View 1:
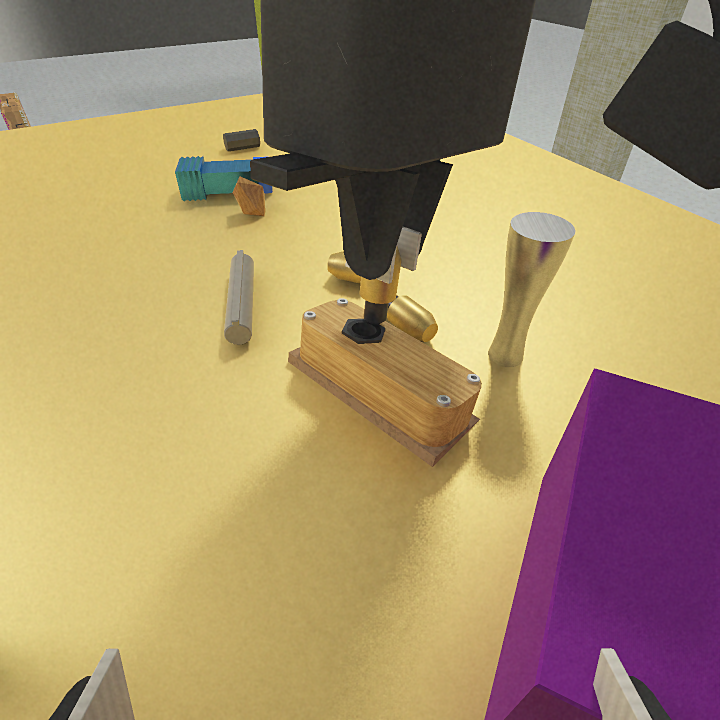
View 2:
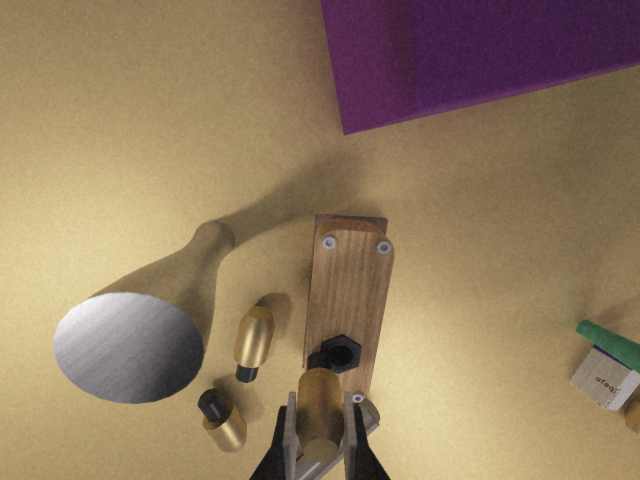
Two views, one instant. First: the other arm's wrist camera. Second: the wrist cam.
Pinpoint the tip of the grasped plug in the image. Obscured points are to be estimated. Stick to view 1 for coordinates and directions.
[374, 320]
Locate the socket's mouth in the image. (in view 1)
[364, 329]
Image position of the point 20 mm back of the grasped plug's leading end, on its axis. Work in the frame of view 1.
[379, 282]
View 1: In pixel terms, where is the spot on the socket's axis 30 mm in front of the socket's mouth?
[372, 270]
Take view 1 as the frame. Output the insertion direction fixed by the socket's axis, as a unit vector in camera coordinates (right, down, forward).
[-0.12, 0.80, 0.58]
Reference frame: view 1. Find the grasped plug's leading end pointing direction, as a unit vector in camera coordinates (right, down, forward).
[-0.09, 0.80, 0.59]
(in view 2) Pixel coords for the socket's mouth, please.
[340, 355]
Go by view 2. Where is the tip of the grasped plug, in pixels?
[318, 358]
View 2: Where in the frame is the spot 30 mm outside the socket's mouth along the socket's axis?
[346, 417]
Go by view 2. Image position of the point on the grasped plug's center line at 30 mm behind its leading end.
[320, 422]
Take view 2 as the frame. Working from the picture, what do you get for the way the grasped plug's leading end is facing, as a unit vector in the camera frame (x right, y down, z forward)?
[-0.02, -0.31, 0.95]
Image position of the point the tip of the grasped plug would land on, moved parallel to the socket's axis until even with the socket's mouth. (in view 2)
[318, 358]
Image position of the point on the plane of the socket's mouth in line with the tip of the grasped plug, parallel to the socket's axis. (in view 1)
[374, 320]
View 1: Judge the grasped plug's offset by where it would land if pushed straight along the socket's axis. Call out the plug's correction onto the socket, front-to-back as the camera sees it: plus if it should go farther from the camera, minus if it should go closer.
-9 mm
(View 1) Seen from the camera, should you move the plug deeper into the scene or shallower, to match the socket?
Shallower
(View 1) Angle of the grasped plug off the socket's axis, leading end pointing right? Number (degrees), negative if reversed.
2
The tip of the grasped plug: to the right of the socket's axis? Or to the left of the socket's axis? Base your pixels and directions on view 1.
right
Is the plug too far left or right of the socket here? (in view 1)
right
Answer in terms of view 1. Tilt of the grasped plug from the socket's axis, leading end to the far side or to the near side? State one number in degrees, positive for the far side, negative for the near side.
1
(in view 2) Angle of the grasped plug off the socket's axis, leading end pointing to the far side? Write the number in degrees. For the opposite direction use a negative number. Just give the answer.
-1
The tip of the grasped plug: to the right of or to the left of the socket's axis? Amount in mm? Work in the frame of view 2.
left, 10 mm
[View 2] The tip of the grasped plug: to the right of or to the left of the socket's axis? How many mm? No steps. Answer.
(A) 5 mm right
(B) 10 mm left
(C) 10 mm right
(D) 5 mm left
B
